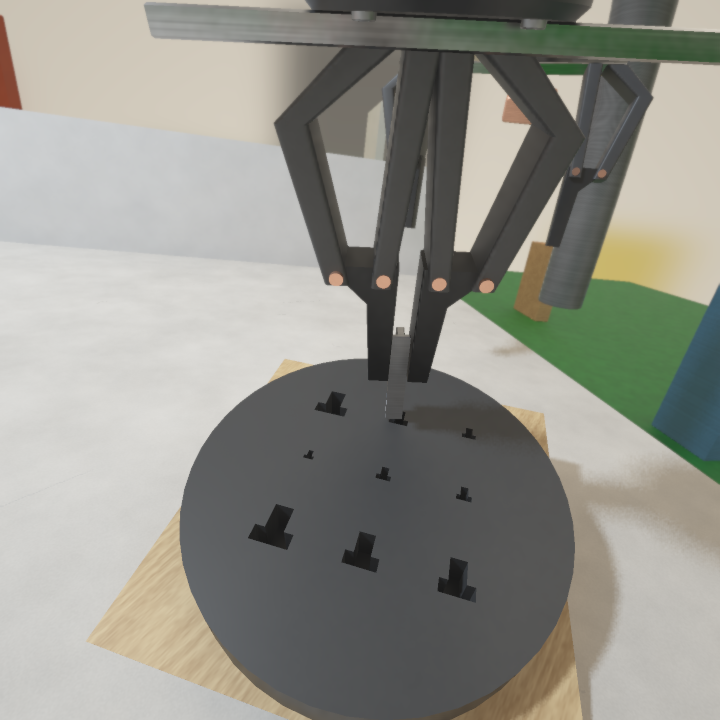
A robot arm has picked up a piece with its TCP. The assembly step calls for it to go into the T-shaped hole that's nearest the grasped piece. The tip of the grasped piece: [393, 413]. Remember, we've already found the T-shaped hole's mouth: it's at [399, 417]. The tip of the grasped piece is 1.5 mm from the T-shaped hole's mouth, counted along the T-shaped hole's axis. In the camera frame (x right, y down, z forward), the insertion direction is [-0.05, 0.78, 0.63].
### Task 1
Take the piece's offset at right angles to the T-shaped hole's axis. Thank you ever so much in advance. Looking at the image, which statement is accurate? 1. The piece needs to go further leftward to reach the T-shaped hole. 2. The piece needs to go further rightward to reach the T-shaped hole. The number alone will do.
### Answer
2
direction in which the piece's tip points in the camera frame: [-0.02, 0.78, 0.62]
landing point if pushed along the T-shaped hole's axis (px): [392, 415]
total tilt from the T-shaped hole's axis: 2°
